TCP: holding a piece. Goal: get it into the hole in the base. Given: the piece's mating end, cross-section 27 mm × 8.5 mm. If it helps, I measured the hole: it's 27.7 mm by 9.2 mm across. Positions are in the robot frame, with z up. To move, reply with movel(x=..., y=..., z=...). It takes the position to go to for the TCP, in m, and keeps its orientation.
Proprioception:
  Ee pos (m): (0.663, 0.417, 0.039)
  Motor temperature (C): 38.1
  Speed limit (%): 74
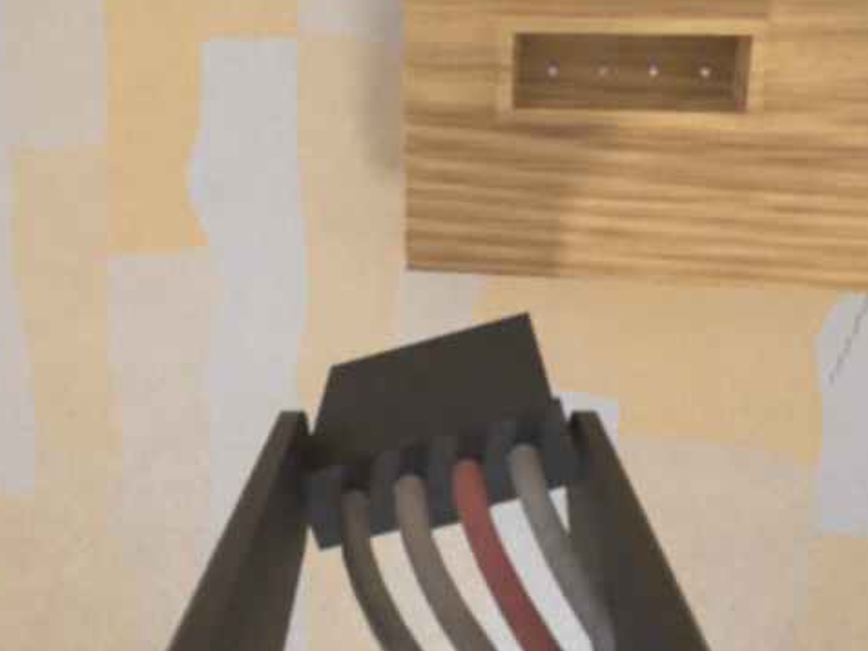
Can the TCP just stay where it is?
movel(x=0.663, y=0.417, z=0.039)
